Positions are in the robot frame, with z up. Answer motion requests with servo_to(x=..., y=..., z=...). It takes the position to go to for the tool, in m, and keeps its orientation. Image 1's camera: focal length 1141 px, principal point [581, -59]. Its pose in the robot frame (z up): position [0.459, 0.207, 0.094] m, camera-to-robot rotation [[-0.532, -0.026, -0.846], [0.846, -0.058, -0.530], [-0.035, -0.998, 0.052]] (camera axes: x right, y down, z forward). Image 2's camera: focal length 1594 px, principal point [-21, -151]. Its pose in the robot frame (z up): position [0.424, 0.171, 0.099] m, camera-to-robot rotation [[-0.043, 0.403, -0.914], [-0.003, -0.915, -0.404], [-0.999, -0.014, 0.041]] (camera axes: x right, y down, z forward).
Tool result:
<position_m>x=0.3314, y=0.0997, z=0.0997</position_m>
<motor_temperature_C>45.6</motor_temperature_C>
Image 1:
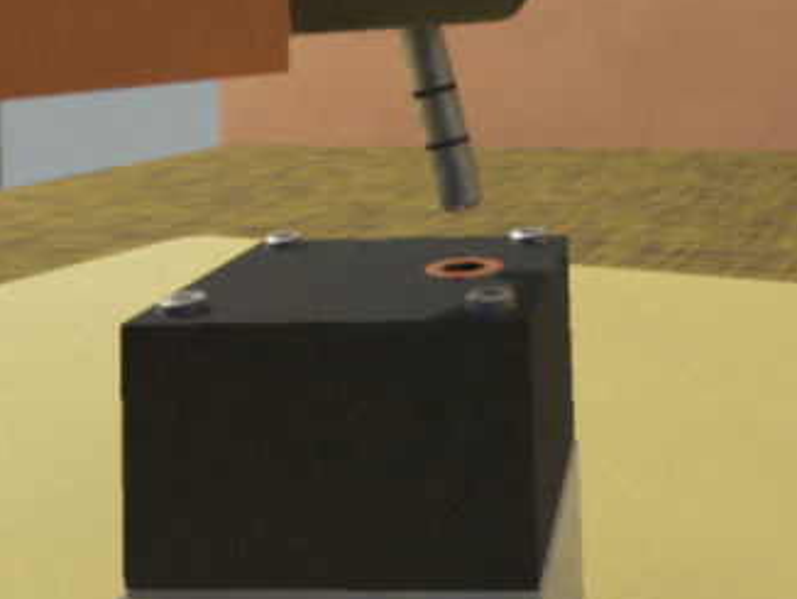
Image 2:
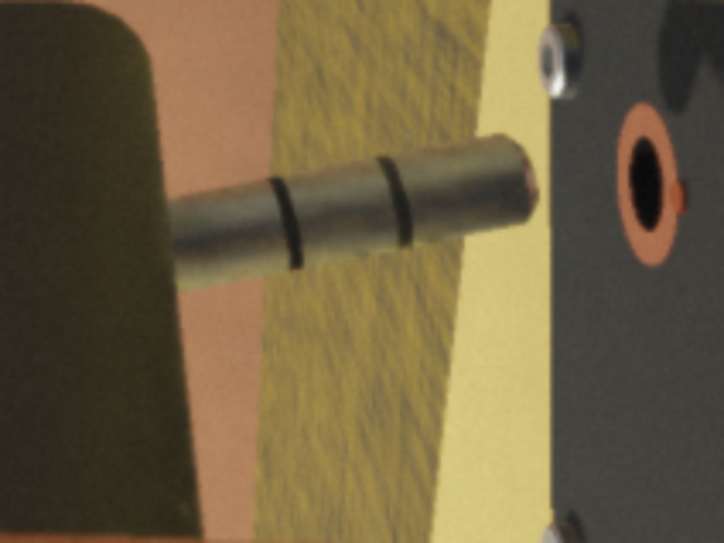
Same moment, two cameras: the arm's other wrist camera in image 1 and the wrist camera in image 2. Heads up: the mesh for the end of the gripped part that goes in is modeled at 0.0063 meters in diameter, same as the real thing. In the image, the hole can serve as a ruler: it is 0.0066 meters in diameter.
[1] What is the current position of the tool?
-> x=0.3314, y=0.0997, z=0.0997
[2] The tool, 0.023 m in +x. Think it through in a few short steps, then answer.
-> Now at x=0.3314, y=0.0997, z=0.0997
Move by x=0.0230, y=0.0000, z=0.0000
x: 0.3314 + 0.0230 = 0.3544
y: 0.0997 + 0.0000 = 0.0997
z: 0.0997 + 0.0000 = 0.0997
Final answer: servo_to(x=0.3544, y=0.0997, z=0.0997)
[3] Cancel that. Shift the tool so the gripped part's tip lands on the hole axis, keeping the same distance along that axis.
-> servo_to(x=0.3307, y=0.0987, z=0.0997)
